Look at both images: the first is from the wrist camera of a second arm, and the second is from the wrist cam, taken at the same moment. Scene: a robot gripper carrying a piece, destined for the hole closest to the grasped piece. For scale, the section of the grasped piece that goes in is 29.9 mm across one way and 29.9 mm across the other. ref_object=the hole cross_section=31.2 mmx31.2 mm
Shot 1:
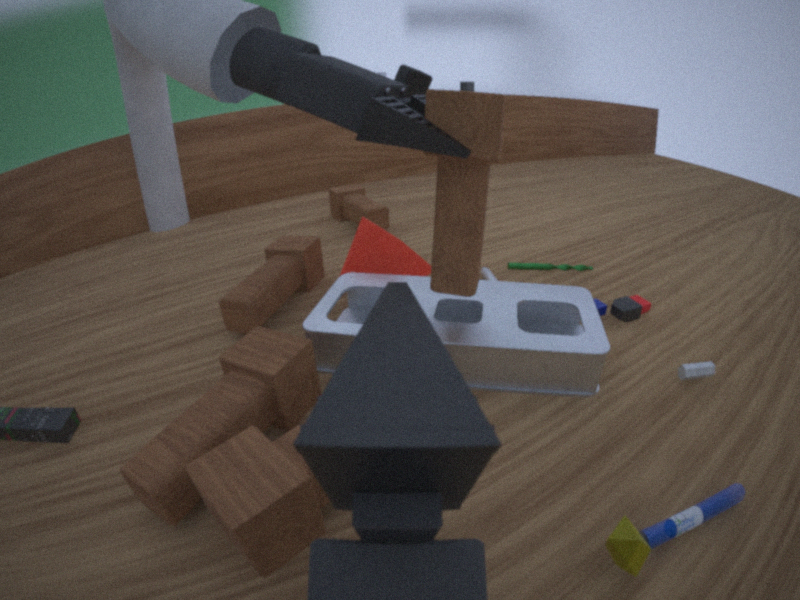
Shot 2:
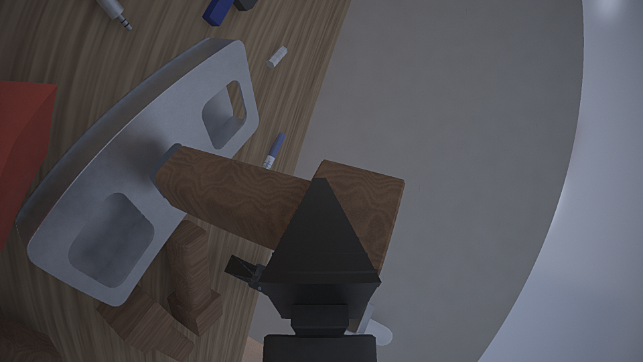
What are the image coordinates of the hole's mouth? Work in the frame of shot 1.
(459, 310)
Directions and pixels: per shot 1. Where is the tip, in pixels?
(454, 286)
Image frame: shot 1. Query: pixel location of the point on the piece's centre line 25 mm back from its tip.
(457, 250)
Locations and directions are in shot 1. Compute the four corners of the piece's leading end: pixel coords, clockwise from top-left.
(438, 276), (477, 281), (473, 297), (430, 291)
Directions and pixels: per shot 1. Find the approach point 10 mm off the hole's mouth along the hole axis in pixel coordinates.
(459, 296)
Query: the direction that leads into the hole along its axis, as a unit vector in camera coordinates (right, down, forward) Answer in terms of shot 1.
[0.04, 0.88, 0.47]
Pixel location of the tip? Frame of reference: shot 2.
(177, 176)
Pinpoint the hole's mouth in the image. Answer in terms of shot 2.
(172, 171)
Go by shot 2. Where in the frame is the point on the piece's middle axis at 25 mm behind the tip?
(207, 187)
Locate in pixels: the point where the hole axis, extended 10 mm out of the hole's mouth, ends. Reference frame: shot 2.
(182, 176)
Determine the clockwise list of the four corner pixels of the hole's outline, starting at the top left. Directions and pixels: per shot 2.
(178, 138), (195, 170), (167, 203), (146, 173)
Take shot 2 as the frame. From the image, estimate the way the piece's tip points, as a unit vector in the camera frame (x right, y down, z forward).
[-0.93, -0.25, 0.28]
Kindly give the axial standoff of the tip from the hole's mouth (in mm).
13.8
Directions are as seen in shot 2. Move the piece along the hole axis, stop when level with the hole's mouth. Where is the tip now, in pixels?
(164, 169)
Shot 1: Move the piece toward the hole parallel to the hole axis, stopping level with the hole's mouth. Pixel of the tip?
(454, 304)
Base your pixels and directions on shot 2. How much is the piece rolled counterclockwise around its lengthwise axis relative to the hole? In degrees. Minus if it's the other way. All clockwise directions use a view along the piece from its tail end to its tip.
-3
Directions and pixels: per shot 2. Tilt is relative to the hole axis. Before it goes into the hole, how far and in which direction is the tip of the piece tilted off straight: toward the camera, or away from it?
2° away from the camera
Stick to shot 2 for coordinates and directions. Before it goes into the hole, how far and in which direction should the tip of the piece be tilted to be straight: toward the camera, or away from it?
2° toward the camera
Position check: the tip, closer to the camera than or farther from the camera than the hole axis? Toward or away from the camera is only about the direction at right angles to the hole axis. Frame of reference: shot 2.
closer
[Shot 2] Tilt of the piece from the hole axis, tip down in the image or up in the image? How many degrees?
4 degrees down
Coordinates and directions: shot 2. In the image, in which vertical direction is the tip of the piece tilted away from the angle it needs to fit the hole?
Down
